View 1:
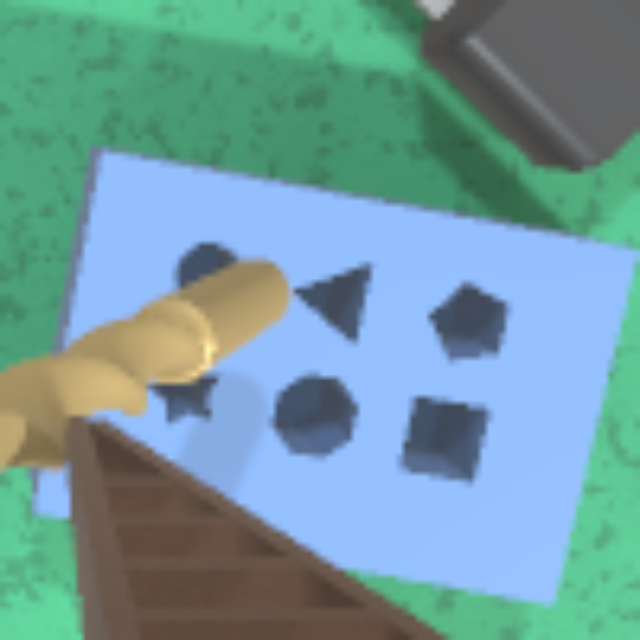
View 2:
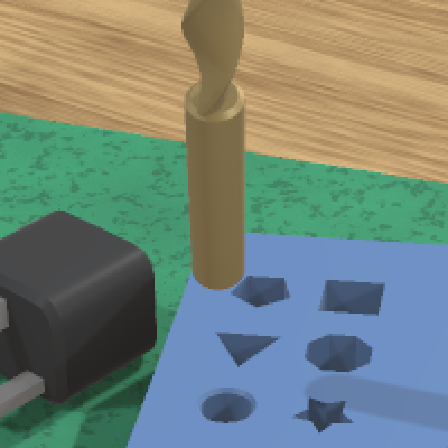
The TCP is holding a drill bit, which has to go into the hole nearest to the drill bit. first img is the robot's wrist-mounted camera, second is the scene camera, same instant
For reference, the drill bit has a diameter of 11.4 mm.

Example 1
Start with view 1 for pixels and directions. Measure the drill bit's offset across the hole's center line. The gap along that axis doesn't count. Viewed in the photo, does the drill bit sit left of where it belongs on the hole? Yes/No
No
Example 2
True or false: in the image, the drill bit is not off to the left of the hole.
True
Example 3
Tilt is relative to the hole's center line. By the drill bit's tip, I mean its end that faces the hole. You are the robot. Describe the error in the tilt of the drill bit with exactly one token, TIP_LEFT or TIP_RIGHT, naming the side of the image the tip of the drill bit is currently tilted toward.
TIP_RIGHT
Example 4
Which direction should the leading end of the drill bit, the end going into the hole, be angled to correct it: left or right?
left
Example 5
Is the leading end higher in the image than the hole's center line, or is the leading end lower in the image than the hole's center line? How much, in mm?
Higher, 1.1 mm
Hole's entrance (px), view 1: (209, 276)
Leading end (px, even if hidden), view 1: (256, 293)
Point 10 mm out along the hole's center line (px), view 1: (216, 282)
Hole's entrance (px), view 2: (226, 404)
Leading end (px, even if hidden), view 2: (218, 271)
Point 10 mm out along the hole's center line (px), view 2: (225, 368)
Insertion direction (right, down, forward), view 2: [0.09, 0.80, 0.59]
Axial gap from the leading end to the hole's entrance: 33.1 mm
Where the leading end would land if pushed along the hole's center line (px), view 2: (221, 396)
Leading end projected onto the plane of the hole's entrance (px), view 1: (226, 270)
